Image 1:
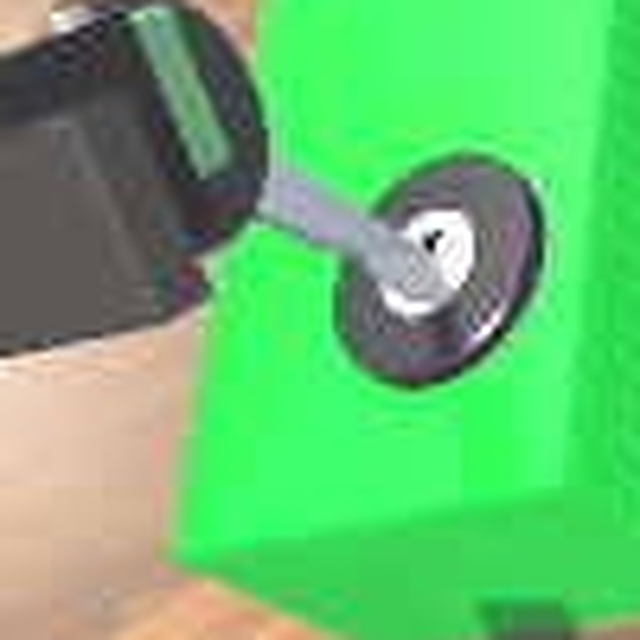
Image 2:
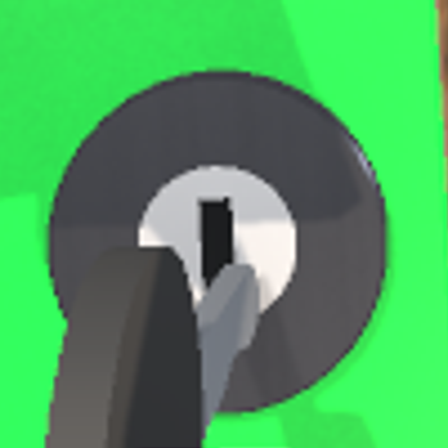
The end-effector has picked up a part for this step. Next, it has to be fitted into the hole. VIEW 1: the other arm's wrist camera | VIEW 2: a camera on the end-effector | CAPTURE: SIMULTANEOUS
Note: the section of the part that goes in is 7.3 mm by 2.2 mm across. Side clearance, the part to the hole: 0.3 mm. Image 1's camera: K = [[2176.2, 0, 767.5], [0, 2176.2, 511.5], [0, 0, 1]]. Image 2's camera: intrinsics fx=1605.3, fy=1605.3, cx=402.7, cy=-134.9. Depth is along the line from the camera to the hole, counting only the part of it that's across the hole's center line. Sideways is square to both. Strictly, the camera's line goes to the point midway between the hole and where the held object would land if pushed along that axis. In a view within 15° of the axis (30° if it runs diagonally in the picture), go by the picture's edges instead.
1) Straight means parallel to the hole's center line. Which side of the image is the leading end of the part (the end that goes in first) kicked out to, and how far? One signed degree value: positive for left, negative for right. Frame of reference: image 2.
-5°

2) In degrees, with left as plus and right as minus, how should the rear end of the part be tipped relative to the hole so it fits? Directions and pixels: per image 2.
-5°

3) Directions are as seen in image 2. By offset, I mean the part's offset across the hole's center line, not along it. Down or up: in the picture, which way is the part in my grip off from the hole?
down

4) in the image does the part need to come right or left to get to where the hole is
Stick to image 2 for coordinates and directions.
left

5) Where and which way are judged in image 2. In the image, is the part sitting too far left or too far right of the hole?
Right
